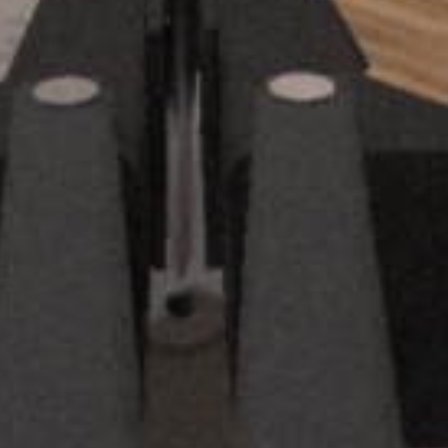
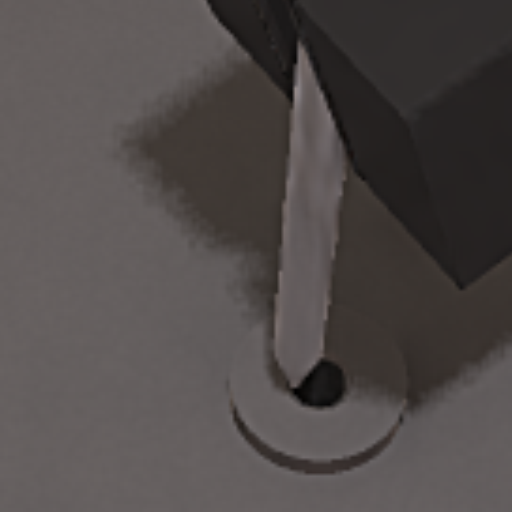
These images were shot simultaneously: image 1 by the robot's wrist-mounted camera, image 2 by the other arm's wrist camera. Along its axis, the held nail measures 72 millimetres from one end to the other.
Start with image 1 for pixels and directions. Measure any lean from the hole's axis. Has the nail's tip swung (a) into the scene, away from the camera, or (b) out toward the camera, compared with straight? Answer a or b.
a
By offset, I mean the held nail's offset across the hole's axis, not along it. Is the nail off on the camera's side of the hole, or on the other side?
the other side
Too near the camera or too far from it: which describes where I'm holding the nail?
Too far from it.
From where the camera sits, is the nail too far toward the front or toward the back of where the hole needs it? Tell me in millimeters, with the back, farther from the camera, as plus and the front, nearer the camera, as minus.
+2.3 mm
